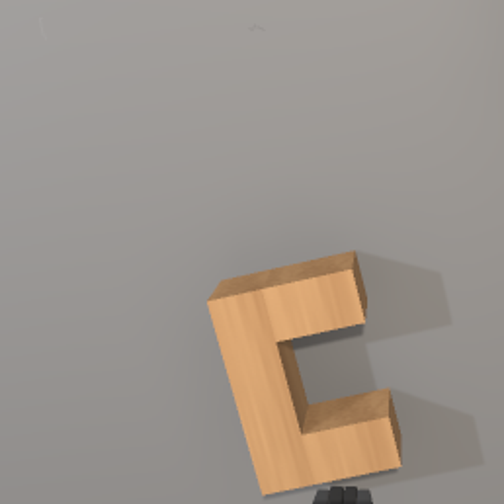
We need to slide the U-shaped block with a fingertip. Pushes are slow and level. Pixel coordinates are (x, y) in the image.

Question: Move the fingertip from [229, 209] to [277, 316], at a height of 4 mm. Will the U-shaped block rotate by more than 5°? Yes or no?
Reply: No
